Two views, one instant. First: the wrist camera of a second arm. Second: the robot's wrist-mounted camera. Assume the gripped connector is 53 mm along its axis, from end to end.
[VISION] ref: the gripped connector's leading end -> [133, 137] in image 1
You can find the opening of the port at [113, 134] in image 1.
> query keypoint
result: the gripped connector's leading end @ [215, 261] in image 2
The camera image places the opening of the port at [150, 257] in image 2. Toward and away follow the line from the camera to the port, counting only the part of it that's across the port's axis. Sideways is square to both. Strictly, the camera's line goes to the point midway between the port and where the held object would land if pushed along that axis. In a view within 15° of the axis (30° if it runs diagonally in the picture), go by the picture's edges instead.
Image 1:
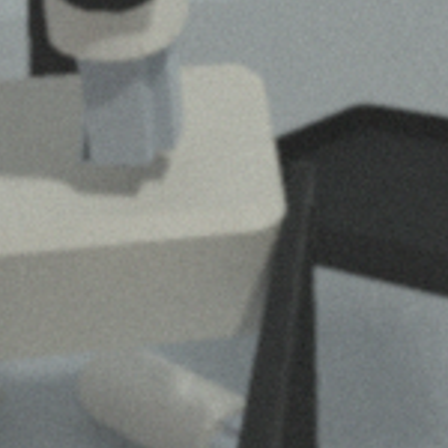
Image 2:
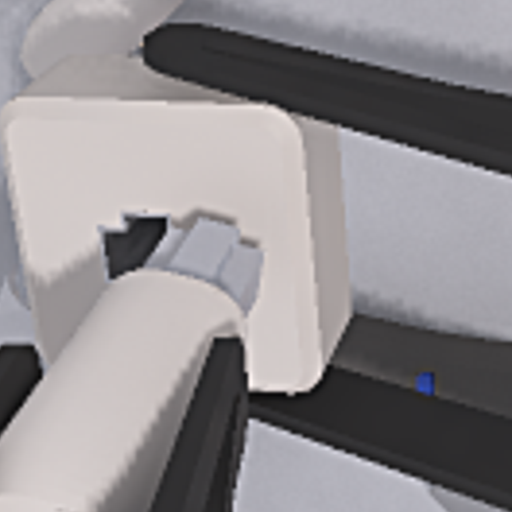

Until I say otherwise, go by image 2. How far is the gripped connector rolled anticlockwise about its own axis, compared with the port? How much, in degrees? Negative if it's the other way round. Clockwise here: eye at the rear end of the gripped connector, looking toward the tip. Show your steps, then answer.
Across its tip, its midline runs from [168, 249] to [261, 273]
Matched to the port, that would run from [168, 259] to [262, 263]
So it's rolled about 14° clockwise
So: -14
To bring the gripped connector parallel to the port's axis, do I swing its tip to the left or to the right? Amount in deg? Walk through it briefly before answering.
Tip at [215, 261]
30 mm back along its center line: [129, 402]
If it were straight, that would be at [115, 400]
The difference has a component of 11.9 px to the right
At about 9.91 px/mm, that's 11.9 / 9.91 = 1.2 mm
Its rear end leans asin(1.2 / 30) = 2° that way, so its tip points to the left
So: 2° right
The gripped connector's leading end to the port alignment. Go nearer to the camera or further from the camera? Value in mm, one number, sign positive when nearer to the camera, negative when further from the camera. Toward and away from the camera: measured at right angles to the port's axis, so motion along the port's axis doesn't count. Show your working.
Image 2: tip at [215, 261], port at [150, 257]
Image 1: tip at [133, 137], port at [113, 134]
Let g be the gap along the axis, d the offset away from image 2's camera, and s the offset to the right in image 2
s ≈ 6.5 mm
In image 2 it looks -4.2 mm out along the axis: 0.59 g + 0.81 d - 0.02 s = -4.2
In image 1 it looks -0.6 mm out along the axis: 0.86 g + 0.35 d - 0.37 s = -0.6
Solving: g = 5.9 mm, d = -9.3 mm
So: -9.3
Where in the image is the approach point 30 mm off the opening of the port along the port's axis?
[45, 388]
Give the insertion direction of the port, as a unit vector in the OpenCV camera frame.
[0.18, -0.41, 0.89]
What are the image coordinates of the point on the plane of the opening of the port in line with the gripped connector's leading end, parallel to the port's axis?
[231, 238]
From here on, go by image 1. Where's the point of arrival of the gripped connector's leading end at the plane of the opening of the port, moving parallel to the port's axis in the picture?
[137, 179]
